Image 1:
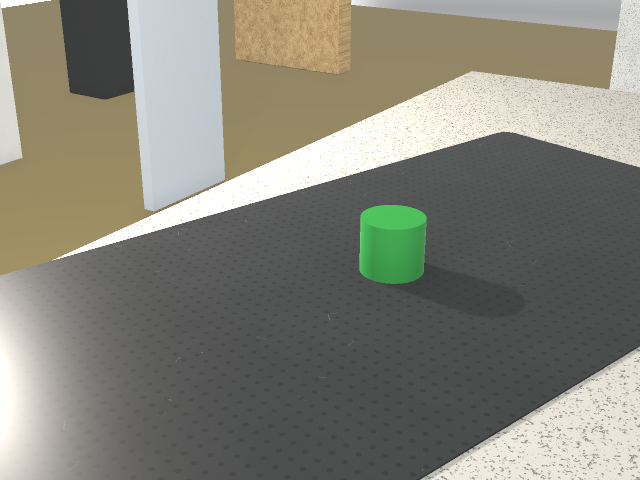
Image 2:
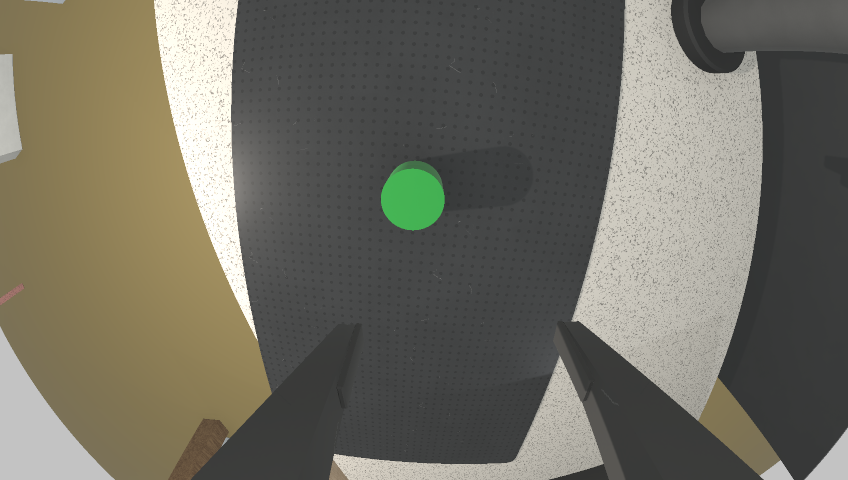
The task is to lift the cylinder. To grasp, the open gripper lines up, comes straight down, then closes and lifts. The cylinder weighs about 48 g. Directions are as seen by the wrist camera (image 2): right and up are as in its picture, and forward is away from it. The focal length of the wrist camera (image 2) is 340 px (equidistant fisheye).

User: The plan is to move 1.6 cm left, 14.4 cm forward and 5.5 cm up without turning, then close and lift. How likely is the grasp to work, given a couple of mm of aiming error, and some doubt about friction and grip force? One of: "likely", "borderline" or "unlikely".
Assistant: likely
